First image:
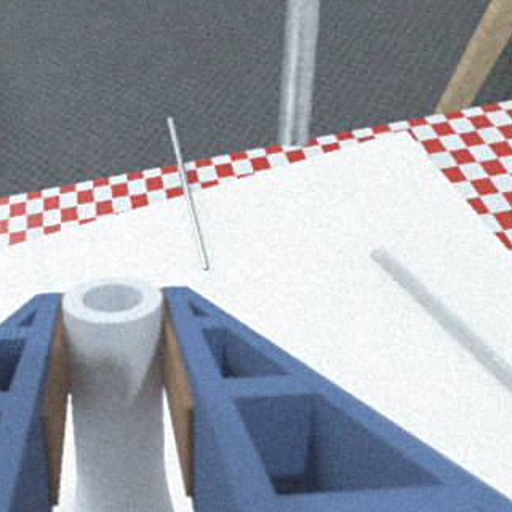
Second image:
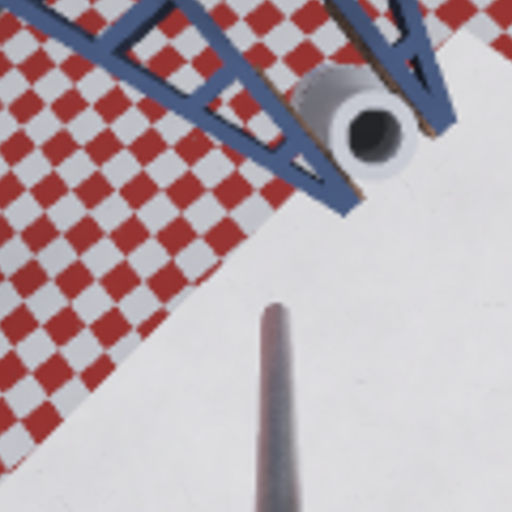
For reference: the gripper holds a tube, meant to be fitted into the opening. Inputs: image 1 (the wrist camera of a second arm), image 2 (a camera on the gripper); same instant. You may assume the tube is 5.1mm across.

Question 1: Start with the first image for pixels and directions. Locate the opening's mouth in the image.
(112, 297)

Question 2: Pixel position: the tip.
(292, 144)

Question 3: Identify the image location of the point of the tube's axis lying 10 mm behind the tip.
(297, 83)

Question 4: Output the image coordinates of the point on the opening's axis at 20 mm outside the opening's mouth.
(106, 174)

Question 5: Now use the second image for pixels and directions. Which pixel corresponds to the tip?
(276, 318)

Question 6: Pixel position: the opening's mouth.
(374, 136)

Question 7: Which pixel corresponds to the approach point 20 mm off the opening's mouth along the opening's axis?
(385, 144)

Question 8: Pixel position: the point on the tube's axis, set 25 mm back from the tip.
(277, 357)

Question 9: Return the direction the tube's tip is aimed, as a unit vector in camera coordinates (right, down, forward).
[-0.03, -0.32, 0.95]

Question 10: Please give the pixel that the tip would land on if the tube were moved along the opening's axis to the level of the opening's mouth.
(274, 294)

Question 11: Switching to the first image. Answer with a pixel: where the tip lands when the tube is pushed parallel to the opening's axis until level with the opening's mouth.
(286, 262)

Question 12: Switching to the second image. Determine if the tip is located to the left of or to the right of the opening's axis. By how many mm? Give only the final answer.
17.9 mm left

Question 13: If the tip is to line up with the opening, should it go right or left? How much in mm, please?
17.9 mm right

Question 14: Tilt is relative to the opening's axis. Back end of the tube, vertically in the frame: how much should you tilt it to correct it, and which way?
2°, up

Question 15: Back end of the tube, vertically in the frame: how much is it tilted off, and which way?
2°, down

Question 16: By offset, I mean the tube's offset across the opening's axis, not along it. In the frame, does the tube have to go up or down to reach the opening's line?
It has to go up in the frame.
